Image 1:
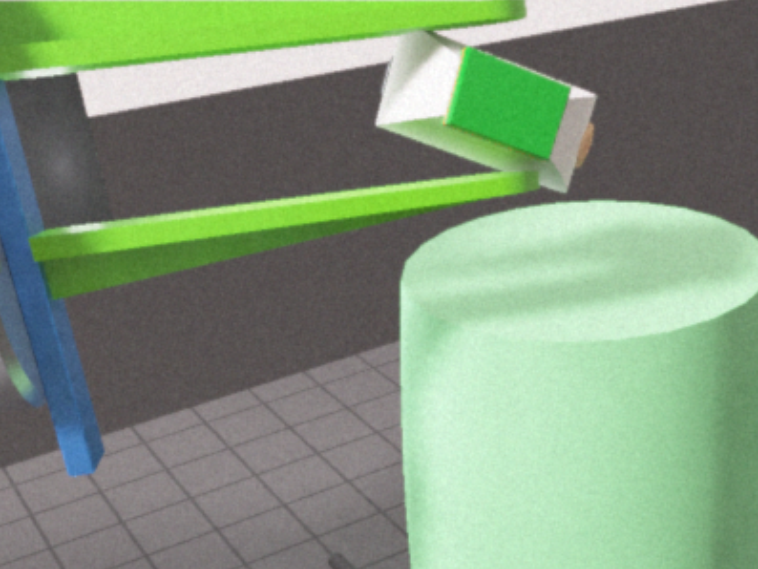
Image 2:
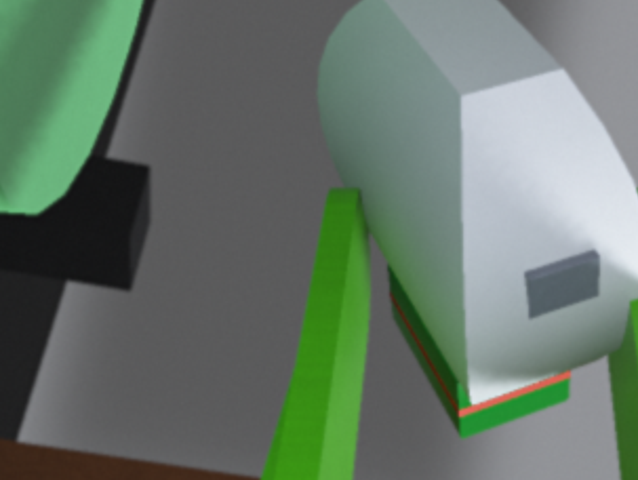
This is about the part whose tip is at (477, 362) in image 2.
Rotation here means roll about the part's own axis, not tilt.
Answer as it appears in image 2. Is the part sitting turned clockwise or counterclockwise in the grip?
Counterclockwise
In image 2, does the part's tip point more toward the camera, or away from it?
Away
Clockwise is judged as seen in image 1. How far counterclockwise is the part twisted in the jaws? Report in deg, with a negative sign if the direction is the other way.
-24
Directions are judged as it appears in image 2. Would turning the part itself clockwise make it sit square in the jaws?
Yes
